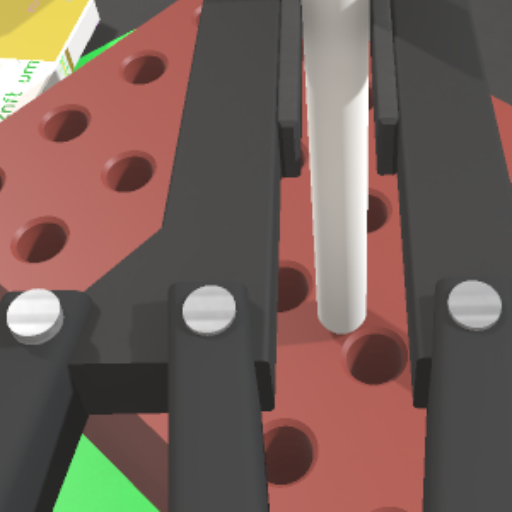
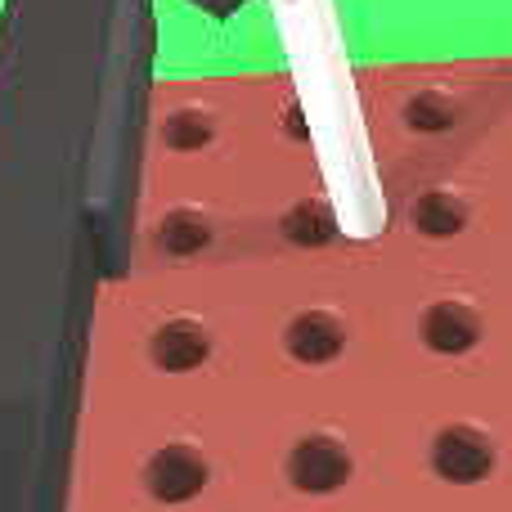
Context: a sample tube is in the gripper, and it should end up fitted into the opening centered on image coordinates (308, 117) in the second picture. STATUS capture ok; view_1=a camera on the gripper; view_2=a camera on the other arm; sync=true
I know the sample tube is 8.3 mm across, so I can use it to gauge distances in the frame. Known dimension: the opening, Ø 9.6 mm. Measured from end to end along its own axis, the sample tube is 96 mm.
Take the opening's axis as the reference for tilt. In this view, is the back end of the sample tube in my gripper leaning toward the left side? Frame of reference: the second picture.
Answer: Yes

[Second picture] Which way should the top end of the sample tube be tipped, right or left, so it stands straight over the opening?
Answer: It should be tipped right.

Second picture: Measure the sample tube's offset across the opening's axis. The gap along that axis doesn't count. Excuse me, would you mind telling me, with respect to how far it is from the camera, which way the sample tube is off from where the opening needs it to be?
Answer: Too near the camera

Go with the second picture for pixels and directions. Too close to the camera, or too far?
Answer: Too close.

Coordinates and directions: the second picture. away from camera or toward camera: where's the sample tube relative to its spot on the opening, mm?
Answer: toward camera, 24.2 mm

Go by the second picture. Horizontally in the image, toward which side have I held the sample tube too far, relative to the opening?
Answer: The right.

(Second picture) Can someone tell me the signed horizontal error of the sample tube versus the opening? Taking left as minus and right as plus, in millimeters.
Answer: +7.3 mm

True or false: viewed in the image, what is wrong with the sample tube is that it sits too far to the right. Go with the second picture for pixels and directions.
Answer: True
